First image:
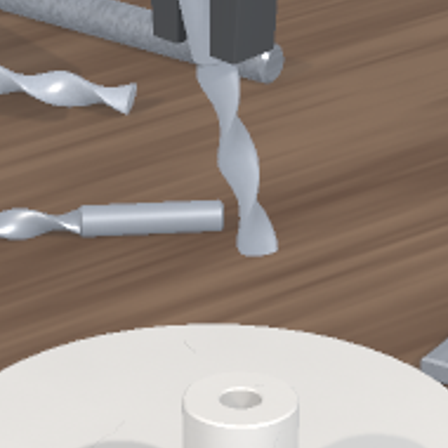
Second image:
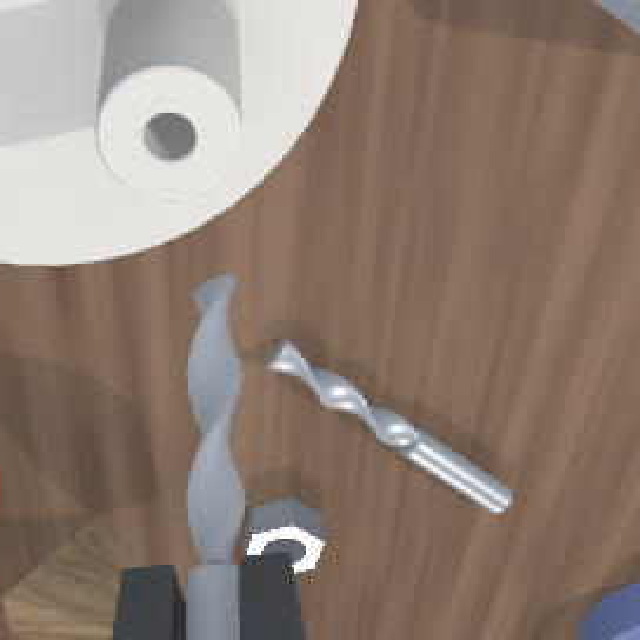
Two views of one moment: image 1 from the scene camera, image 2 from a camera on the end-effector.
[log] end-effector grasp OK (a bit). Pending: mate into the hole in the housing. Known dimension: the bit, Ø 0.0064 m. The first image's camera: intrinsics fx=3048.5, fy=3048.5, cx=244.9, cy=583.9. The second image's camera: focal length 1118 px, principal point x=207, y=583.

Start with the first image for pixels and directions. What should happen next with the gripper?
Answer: Swing the bit's rear end 11.3° right and 8.9° to the far side, pivoting on its leading end. Shift the bit 3 mm left and 5 mm to the far side. Then guide it straight in.
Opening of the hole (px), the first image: x=240, y=398
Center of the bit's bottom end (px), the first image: x=258, y=250
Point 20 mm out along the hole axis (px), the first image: x=241, y=291
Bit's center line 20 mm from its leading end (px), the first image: x=234, y=147
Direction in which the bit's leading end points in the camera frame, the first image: [0.19, 0.74, 0.64]
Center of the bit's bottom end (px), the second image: x=214, y=287
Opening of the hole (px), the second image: x=168, y=138
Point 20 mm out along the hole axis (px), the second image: x=165, y=229
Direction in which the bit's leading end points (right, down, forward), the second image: [0.00, -0.92, 0.38]
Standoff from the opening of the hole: 30 mm
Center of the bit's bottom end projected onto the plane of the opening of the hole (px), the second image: x=213, y=145
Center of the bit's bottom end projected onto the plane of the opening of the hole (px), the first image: x=257, y=413
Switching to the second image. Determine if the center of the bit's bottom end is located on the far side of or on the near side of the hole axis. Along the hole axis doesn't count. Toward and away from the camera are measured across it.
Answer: Far side
